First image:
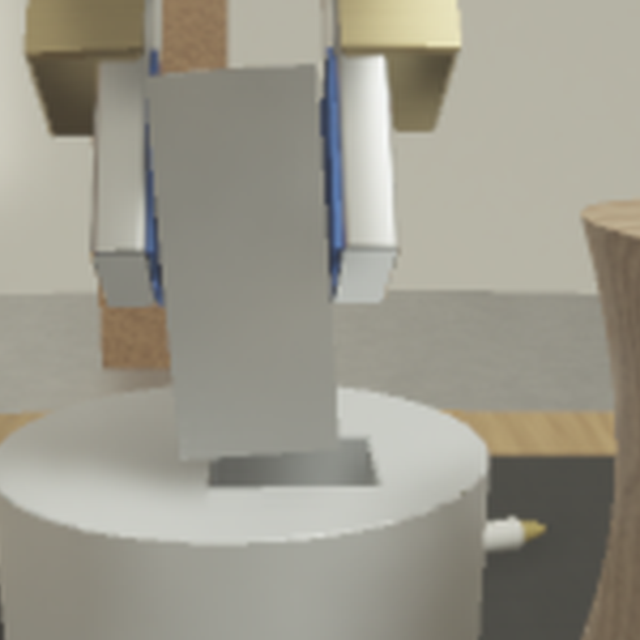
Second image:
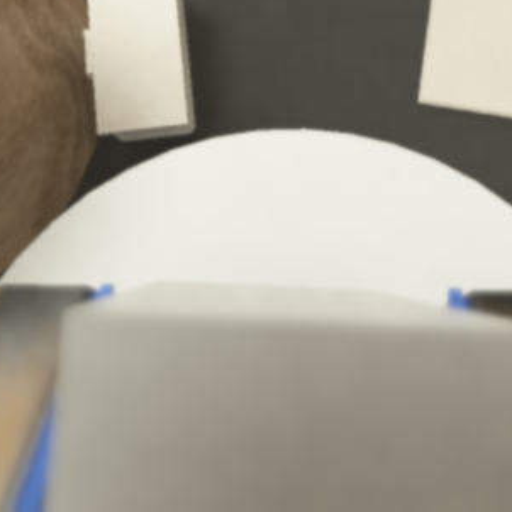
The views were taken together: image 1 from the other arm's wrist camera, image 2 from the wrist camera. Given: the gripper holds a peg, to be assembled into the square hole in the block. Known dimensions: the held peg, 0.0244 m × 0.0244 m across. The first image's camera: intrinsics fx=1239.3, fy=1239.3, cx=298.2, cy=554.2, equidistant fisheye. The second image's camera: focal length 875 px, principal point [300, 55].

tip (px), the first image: [261, 430]
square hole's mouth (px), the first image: [293, 458]
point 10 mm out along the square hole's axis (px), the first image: [293, 401]
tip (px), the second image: [259, 398]
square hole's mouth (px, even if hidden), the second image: [213, 430]
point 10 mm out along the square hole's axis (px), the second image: [206, 449]
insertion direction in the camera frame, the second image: [-0.02, 0.22, 0.97]
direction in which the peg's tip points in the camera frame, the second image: [-0.08, 0.22, 0.97]
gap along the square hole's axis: 6.4 mm
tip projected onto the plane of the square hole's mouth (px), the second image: [260, 390]
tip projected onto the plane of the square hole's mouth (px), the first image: [261, 468]
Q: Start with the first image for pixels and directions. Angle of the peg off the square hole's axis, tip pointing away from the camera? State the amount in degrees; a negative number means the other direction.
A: 0
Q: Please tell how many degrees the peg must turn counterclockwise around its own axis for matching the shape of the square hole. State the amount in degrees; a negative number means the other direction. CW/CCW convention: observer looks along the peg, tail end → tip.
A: +1
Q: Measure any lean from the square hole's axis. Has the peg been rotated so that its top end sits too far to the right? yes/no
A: no
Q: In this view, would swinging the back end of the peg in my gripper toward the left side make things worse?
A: Yes
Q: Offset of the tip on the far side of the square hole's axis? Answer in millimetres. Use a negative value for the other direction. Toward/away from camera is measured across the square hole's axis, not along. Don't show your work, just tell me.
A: -4.7
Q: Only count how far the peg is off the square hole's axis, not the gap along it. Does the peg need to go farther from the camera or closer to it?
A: Farther from the camera, by 4.7 mm.
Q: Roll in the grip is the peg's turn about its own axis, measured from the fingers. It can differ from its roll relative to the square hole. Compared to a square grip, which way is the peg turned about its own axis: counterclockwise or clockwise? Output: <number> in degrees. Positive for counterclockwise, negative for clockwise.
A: -2
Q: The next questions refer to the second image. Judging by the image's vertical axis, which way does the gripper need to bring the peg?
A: Down
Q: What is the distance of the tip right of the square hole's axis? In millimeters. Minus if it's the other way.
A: +5.4
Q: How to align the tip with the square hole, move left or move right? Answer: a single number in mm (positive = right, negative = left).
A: -5.4
